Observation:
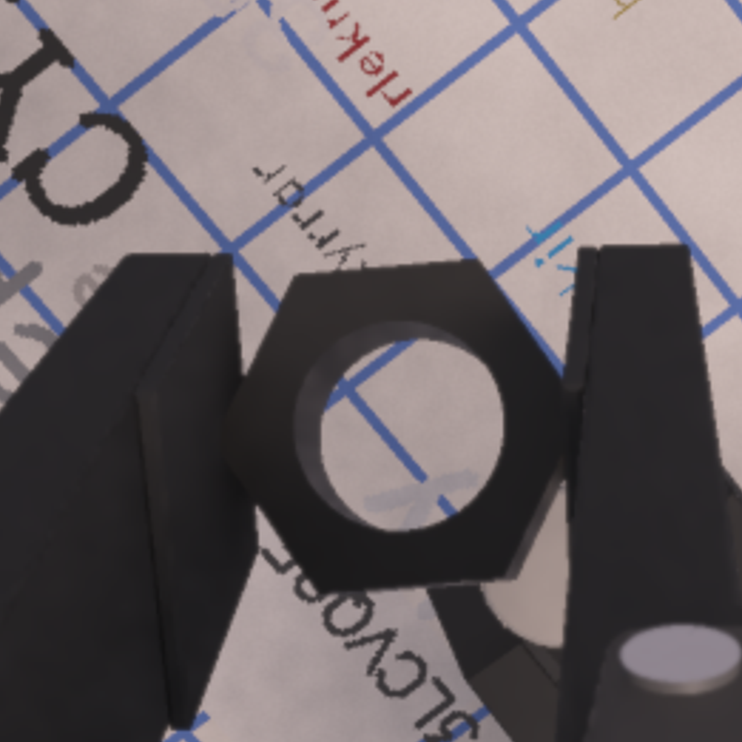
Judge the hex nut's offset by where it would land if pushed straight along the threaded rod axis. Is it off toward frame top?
Yes
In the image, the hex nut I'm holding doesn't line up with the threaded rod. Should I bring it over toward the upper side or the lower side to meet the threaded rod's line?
lower
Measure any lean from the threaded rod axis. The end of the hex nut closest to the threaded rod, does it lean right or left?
It leans left.
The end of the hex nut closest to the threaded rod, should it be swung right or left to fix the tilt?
It should be swung right.
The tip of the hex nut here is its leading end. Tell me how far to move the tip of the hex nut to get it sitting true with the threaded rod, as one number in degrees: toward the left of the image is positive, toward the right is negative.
-2°
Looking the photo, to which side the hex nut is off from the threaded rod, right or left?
Left
